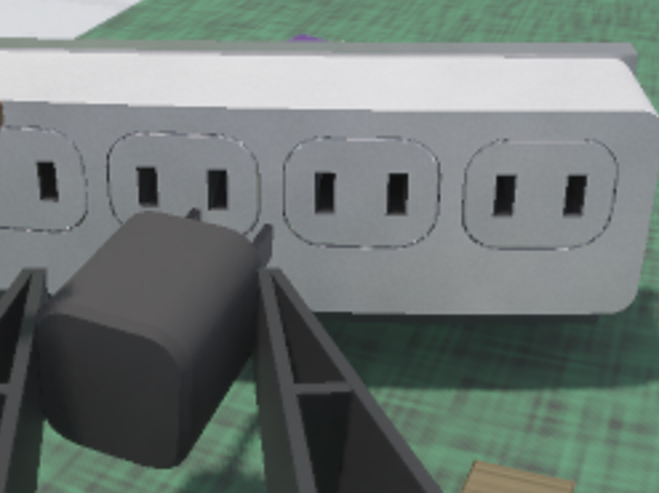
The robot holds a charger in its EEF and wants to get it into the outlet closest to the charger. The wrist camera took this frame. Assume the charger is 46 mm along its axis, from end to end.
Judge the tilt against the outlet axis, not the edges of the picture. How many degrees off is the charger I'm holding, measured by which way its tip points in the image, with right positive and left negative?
12°

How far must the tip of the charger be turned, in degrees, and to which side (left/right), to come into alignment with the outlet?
12 degrees, left

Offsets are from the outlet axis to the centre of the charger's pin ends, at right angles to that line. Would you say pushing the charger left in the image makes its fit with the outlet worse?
No

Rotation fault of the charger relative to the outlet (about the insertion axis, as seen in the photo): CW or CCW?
CW
